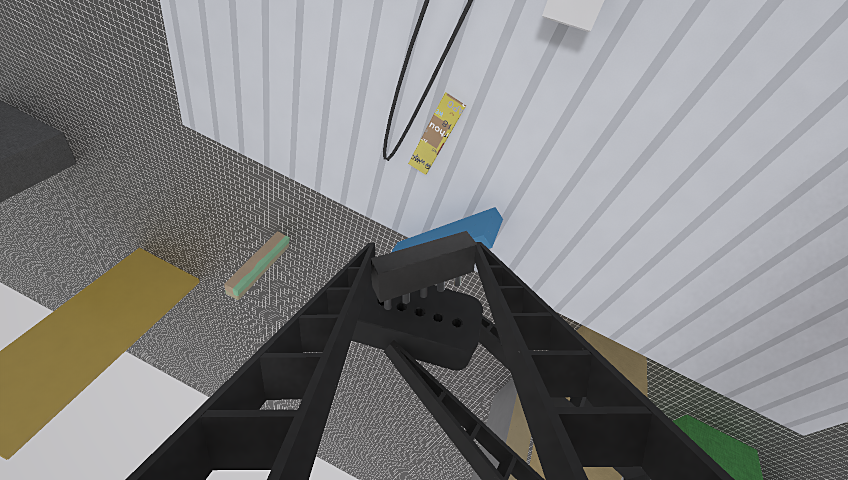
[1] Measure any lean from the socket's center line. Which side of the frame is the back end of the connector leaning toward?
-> Left
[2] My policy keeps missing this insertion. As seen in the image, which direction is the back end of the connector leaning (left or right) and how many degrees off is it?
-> Left, 9 degrees
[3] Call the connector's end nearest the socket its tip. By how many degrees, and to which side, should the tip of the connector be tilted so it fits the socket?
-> 9° to the left
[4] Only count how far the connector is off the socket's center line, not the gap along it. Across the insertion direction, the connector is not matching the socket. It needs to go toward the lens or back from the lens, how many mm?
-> Toward the lens, 6 mm.
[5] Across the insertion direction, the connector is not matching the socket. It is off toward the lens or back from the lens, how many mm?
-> Back from the lens, 6 mm.
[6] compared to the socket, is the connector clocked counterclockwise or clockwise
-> counterclockwise
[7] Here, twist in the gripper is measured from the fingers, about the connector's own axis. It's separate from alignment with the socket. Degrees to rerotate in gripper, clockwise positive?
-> +24°
